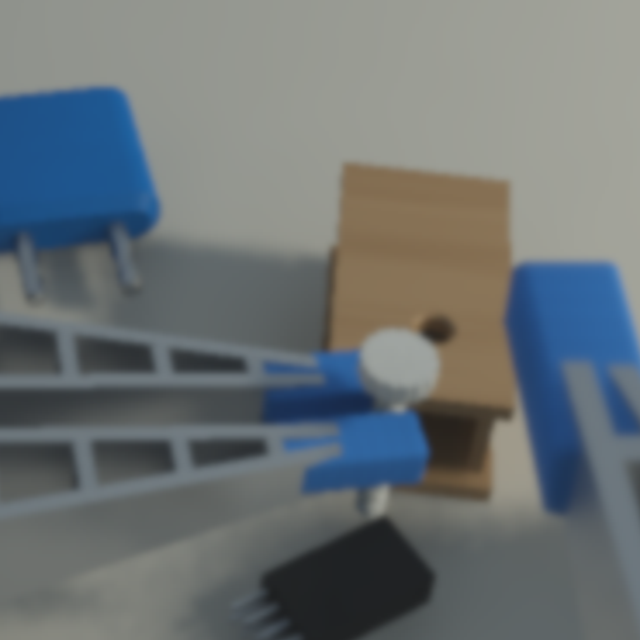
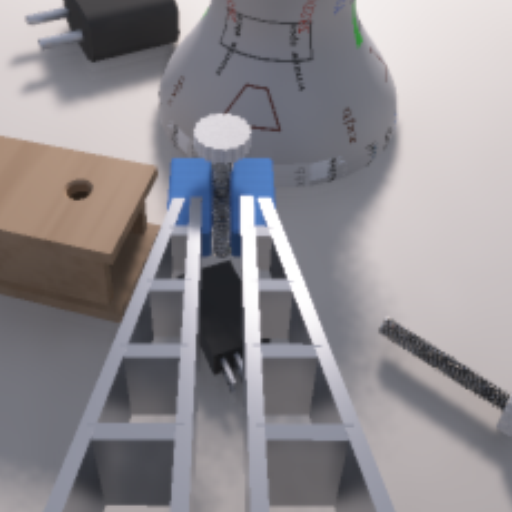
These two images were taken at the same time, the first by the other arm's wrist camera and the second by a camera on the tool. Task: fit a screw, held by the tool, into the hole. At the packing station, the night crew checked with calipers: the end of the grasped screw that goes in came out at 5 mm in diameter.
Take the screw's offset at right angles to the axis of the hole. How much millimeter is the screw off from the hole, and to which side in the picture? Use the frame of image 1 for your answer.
4.5 mm to the left
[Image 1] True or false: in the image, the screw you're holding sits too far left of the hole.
True
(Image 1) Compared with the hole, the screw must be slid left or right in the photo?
Right
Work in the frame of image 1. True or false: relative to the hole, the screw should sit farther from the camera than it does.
True
